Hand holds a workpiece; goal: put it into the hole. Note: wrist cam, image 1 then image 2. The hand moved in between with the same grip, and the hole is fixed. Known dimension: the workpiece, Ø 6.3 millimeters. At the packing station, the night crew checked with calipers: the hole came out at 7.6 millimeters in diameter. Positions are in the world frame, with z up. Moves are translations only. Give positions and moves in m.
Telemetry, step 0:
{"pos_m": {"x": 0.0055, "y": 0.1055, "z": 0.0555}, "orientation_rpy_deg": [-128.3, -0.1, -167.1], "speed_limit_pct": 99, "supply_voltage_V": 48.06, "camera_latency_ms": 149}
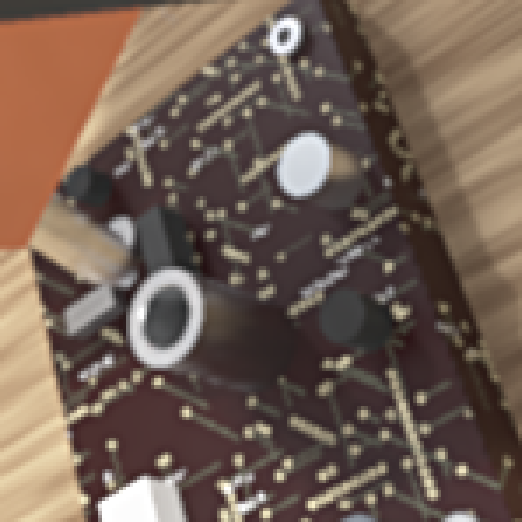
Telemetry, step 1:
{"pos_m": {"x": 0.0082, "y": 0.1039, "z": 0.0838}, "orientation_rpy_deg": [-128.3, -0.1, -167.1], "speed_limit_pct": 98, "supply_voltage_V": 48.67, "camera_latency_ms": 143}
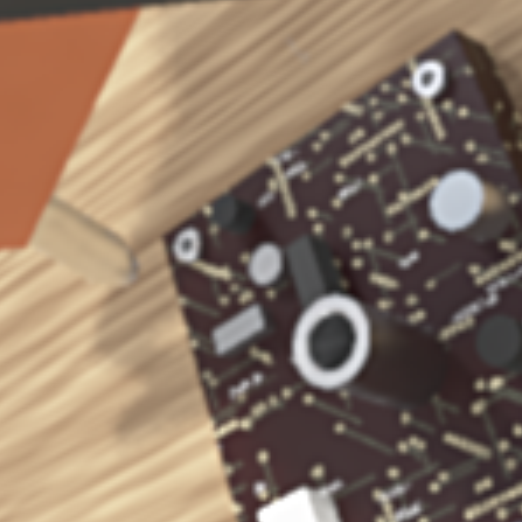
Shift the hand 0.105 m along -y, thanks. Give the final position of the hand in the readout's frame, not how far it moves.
{"x": 0.0082, "y": -0.0011, "z": 0.0838}
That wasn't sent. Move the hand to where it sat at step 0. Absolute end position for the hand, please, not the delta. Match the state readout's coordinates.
{"x": 0.0055, "y": 0.1055, "z": 0.0555}
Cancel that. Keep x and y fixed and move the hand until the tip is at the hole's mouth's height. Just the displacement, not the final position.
{"x": 0.0000, "y": 0.0000, "z": -0.0352}
